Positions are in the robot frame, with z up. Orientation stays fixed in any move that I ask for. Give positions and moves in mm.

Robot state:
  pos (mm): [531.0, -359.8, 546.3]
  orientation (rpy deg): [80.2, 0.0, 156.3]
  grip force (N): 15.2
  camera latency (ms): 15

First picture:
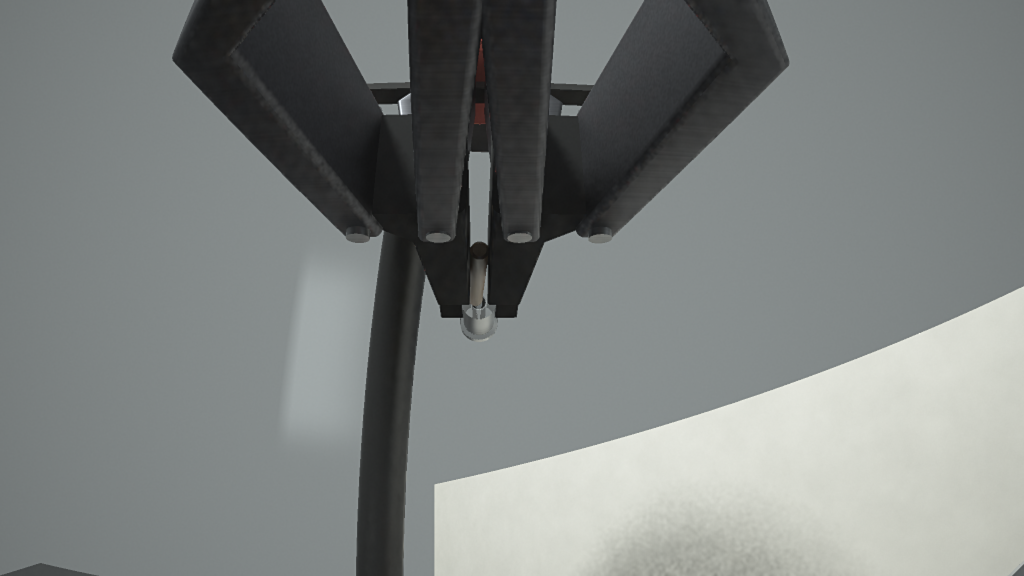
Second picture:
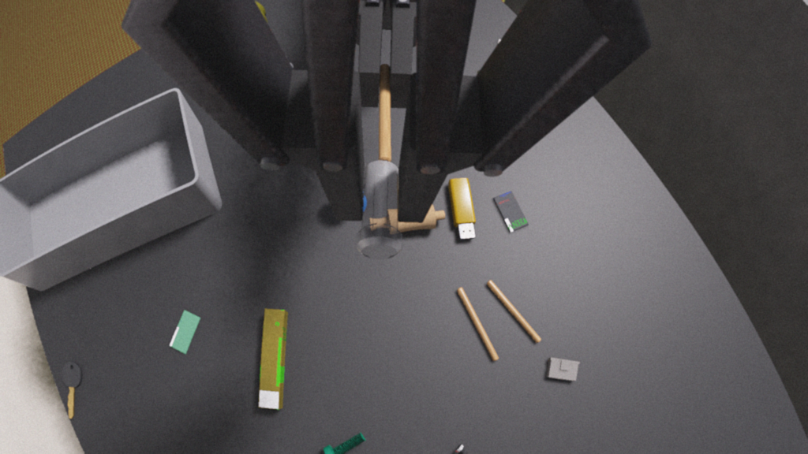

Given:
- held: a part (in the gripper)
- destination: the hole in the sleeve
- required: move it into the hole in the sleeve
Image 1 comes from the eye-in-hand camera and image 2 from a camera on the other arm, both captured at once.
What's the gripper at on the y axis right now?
-359.8 mm
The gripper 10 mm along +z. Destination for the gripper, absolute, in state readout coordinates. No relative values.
[531.0, -359.8, 556.3]
